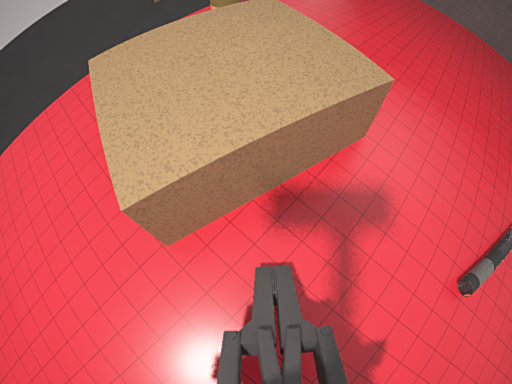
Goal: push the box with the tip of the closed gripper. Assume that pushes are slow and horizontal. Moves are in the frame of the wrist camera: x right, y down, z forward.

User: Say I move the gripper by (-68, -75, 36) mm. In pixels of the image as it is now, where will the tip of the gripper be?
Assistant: (178, 156)

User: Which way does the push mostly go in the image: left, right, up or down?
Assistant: up

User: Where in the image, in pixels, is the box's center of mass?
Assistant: (225, 88)

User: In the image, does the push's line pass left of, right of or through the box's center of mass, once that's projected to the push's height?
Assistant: Left of it

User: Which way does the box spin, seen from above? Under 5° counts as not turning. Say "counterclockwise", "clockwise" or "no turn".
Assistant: clockwise

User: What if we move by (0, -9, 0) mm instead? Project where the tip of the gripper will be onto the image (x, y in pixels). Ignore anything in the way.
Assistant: (272, 259)

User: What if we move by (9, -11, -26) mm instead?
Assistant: (295, 268)
